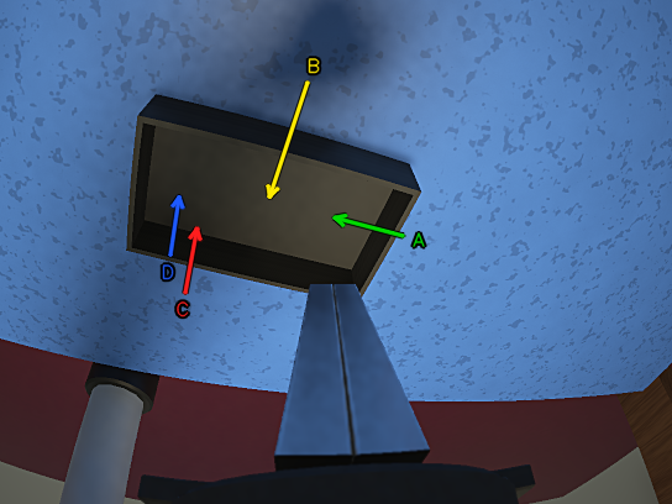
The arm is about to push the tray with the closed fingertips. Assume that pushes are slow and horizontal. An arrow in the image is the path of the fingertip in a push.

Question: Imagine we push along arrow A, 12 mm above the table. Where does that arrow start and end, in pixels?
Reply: From [402, 235] to [334, 217]

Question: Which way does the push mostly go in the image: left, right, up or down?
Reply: left

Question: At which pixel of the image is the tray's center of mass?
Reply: [264, 201]

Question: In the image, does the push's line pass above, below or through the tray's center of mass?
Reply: Through it

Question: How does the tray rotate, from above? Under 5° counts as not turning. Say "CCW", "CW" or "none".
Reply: none
